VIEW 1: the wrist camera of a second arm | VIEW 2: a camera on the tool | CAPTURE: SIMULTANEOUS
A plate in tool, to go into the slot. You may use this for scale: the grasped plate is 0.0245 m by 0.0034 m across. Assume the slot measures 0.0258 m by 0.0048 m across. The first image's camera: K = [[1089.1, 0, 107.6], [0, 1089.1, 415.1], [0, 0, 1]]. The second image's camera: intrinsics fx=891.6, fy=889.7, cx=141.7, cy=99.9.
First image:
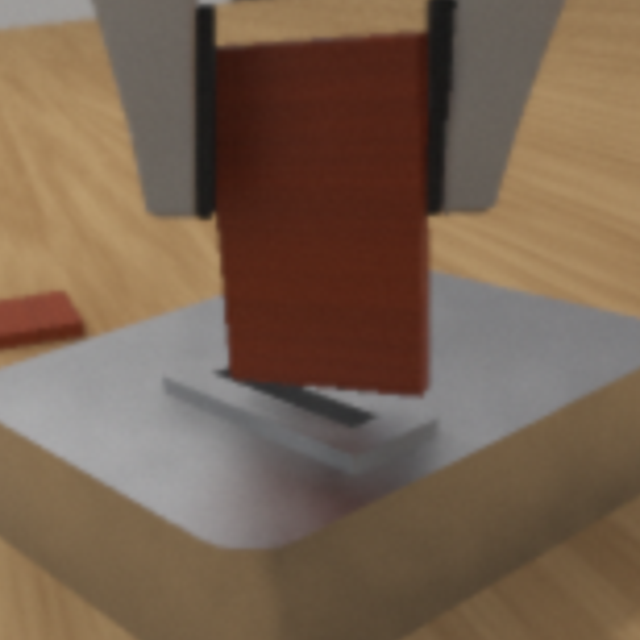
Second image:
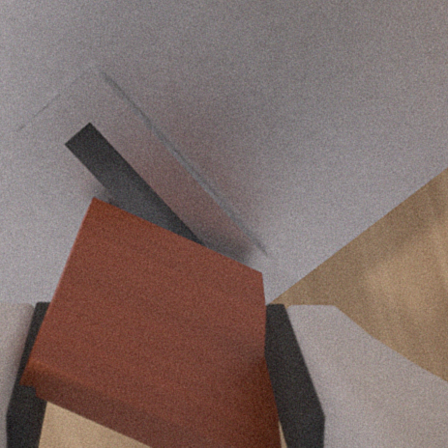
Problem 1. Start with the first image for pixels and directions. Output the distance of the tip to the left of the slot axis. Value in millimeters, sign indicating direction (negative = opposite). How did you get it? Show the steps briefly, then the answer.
Tip at [326, 383], slot at [290, 393]
Gap along the axis ≈ 3.2 mm
Pushed straight in, it lands at [327, 407]
Its miss has a component of 35.8 px to the right
Scale that way ≈ 8.02 px/mm
Offset = 35.8 / 8.02 = 4.5 mm
Final answer: -4.5

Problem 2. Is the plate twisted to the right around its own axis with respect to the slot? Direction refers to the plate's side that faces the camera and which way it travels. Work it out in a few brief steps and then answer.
Across its tip, its midline runs from [236, 374] to [426, 393]
Matched to the slot, that would run from [259, 360] to [404, 409]
So it's rolled about 24° to the right
Final answer: Yes

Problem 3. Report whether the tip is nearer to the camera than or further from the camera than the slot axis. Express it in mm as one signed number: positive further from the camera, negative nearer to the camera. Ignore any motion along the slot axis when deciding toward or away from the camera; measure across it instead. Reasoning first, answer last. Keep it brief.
The first image: tip at [326, 383], slot at [290, 393]
The second image: tip at [172, 245], slot at [141, 202]
Let g be the gap along the axis, d the offset away from the first image's camera, and s the offset to the right in the first image
s ≈ 4.5 mm
In the first image it looks 1.1 mm out along the axis: 0.92 g + 0.4 d - 0.01 s = 1.1
In the second image it looks 5.0 mm out along the axis: 0.36 g - 0.93 d - 0.09 s = 5.0
Solving: g = 3.2 mm, d = -4.6 mm
Final answer: -4.6

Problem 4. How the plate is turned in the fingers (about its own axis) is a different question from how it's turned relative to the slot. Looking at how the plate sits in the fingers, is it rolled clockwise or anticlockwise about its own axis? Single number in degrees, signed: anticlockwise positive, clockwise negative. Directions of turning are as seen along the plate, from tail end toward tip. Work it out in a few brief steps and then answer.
Across its tip, its midline runs from [236, 374] to [426, 393]
Square in the fingers, that would run from [227, 390] to [429, 376]
So it's rolled about 24° clockwise
Final answer: -24

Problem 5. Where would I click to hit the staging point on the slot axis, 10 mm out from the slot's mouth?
[288, 320]

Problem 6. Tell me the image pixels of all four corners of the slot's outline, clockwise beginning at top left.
[212, 373], [238, 363], [380, 416], [352, 428]

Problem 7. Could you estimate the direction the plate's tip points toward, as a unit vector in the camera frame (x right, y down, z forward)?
[0.13, 0.90, 0.41]

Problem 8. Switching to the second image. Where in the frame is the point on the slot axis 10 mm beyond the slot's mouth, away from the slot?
[137, 231]

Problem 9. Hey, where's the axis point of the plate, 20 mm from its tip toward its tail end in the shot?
[163, 318]

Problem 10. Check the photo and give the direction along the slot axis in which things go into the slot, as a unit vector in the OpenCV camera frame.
[0.05, -0.25, 0.97]

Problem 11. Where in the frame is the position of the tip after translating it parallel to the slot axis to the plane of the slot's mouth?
[173, 235]

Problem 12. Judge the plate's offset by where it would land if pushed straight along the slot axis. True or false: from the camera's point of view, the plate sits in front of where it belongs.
False

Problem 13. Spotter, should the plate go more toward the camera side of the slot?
Yes
